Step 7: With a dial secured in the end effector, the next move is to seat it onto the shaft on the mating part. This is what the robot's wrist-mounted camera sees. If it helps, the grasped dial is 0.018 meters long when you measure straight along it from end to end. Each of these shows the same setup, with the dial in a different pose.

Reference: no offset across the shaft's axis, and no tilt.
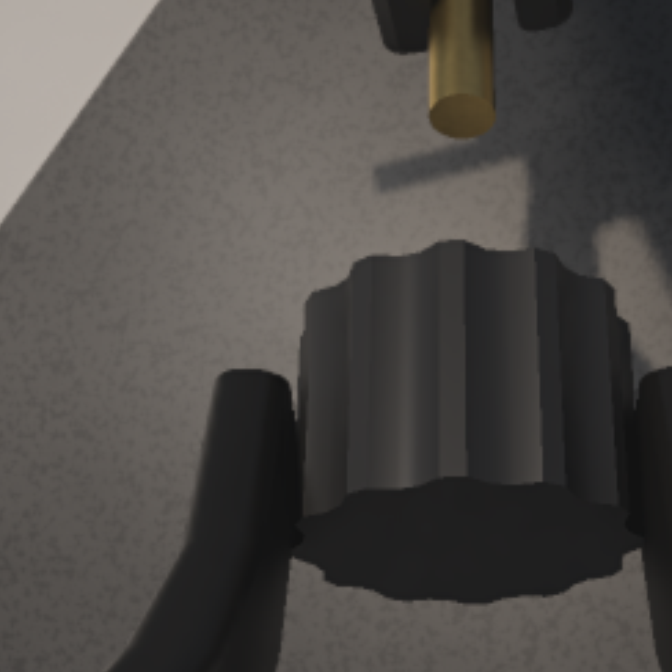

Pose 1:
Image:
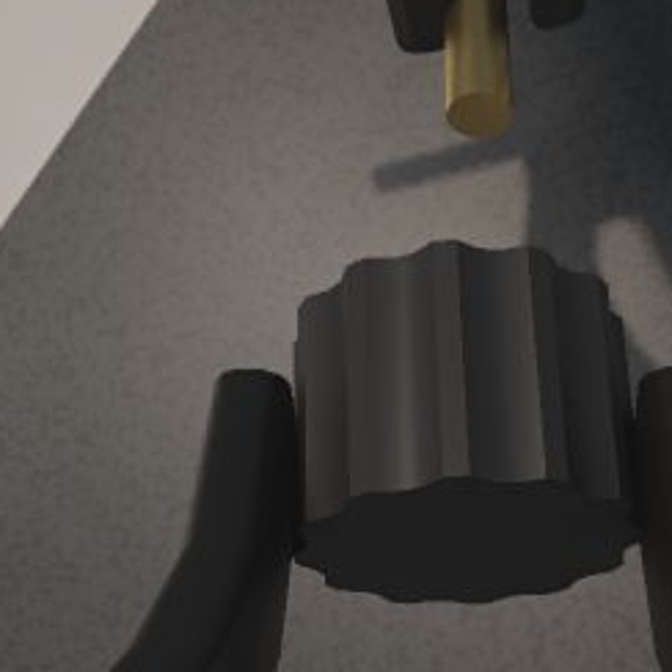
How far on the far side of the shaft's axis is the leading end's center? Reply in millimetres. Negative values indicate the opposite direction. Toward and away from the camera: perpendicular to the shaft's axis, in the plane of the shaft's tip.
0
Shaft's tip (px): [479, 115]
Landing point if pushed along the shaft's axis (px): [451, 115]
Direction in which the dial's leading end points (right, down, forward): [-0.06, -0.92, 0.40]
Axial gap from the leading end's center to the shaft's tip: 22 mm

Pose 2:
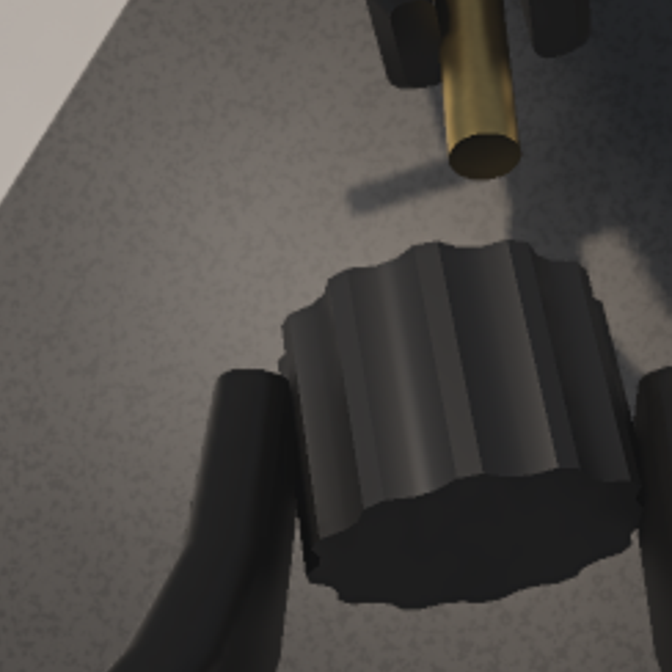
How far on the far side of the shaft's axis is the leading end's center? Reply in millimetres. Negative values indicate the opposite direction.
6
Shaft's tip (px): [484, 157]
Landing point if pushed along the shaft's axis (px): [431, 209]
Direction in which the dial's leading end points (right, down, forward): [-0.18, -0.90, 0.39]
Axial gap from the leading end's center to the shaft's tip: 12 mm

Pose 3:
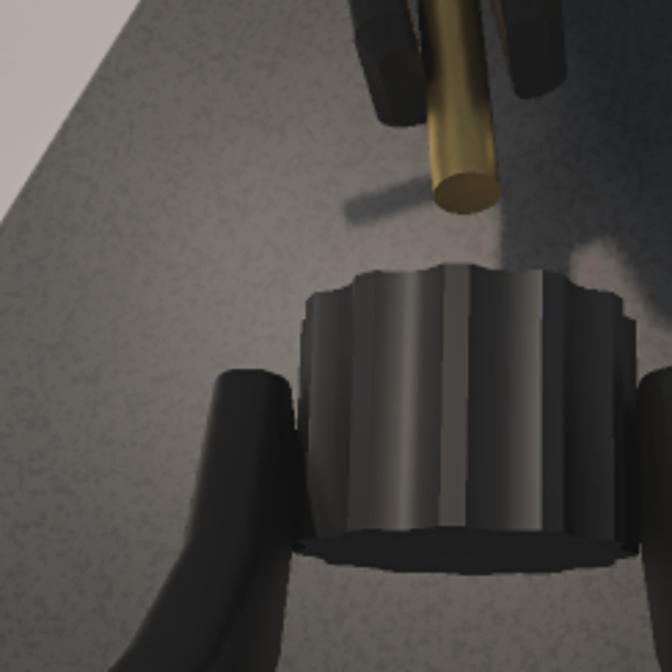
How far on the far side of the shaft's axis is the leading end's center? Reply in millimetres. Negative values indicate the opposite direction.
-3
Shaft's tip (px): [467, 194]
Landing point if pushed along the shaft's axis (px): [454, 172]
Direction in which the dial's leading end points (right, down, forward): [0.01, -0.98, 0.19]
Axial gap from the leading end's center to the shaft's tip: 14 mm

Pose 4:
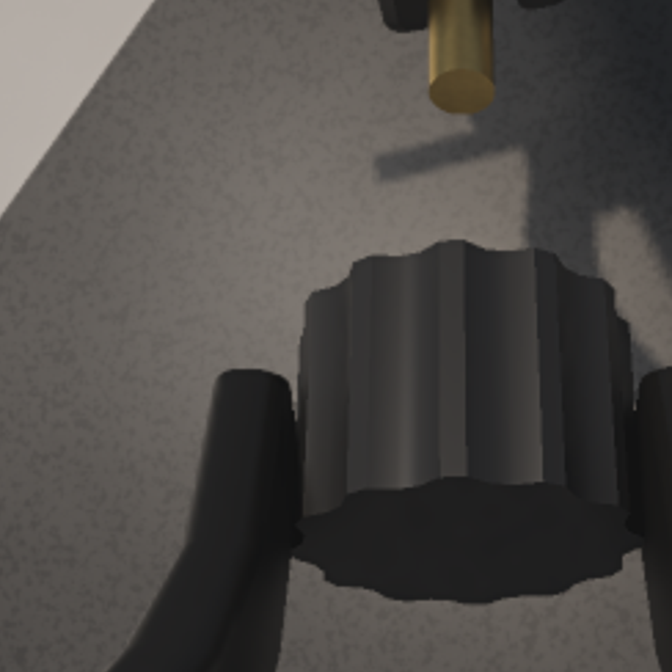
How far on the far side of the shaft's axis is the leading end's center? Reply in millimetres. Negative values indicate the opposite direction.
0
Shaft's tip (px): [461, 92]
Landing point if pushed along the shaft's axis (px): [461, 92]
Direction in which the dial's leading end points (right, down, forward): [-0.02, -0.92, 0.40]
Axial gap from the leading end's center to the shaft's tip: 24 mm
